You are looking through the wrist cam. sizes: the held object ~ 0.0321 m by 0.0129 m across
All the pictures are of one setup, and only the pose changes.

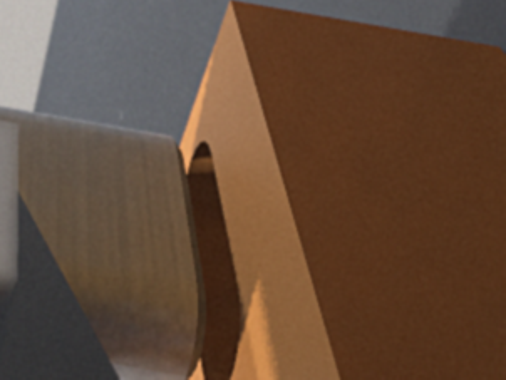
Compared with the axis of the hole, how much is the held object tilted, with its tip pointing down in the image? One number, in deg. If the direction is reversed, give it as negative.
0

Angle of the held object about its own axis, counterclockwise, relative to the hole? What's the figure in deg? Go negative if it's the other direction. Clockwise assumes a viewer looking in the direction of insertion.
0

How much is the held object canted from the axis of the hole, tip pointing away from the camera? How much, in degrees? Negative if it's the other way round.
0
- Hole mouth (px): (207,256)
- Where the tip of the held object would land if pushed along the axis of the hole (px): (207,256)

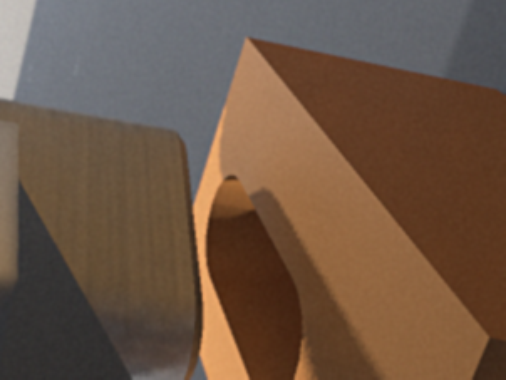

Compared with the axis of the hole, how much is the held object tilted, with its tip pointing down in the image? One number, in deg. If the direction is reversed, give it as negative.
-1

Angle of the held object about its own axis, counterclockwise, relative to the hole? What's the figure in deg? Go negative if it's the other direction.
-21

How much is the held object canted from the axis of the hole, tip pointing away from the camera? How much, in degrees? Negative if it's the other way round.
-3
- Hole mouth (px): (246,277)
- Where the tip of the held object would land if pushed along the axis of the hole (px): (239,261)

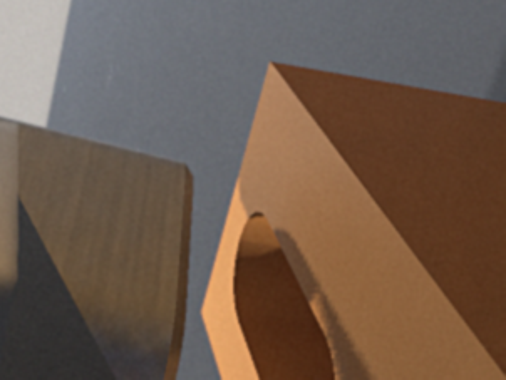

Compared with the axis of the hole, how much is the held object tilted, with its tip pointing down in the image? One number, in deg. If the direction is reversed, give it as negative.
5

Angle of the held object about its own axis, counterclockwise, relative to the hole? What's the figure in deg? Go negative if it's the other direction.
-12

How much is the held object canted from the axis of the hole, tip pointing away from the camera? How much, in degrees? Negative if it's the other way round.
-8
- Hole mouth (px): (276,327)
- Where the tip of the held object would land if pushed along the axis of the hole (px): (263,295)
